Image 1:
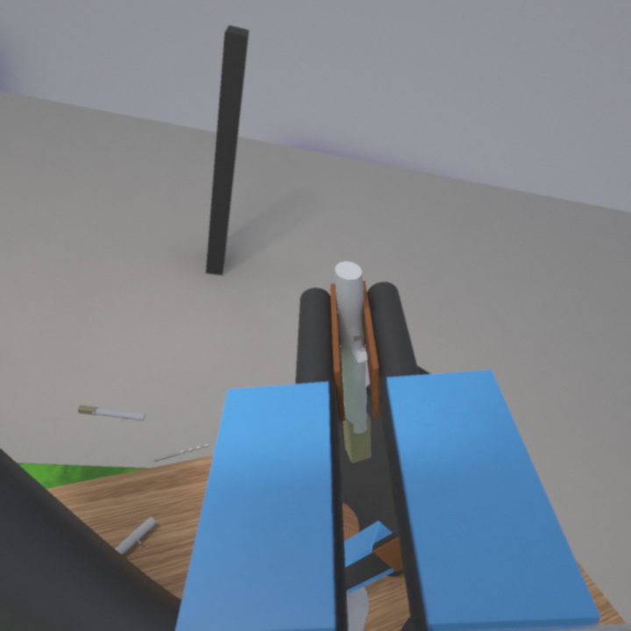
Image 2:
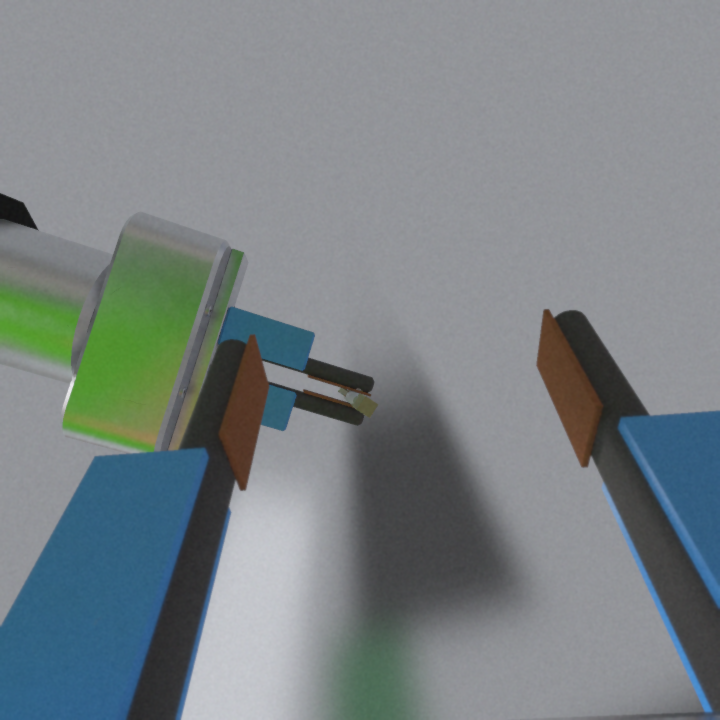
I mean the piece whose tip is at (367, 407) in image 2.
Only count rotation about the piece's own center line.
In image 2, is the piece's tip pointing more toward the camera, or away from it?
toward
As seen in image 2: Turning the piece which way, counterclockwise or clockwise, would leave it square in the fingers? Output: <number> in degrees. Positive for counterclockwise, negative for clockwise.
16
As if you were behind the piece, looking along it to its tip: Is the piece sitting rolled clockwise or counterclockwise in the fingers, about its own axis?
counterclockwise
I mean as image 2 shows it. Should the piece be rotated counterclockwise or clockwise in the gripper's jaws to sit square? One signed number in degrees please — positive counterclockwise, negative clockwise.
16
